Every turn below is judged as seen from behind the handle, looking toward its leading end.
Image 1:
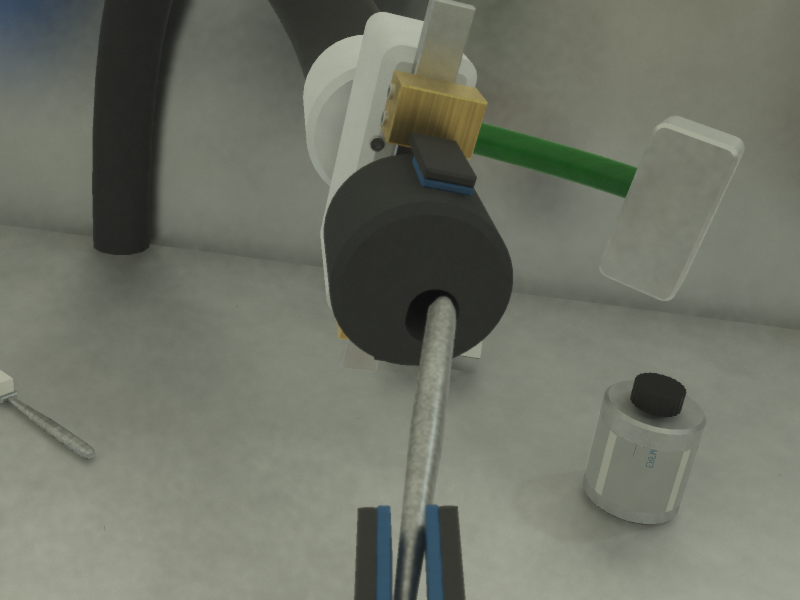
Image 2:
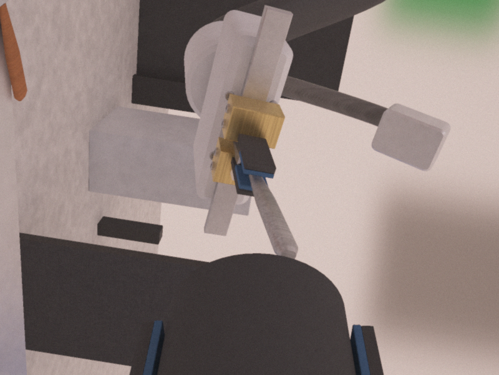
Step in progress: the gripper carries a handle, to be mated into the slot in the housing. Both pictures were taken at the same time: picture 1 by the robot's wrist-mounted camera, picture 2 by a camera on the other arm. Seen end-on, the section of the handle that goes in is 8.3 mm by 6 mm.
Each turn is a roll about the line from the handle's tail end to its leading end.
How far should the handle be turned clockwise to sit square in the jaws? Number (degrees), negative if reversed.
+5
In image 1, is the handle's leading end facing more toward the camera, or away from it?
Away
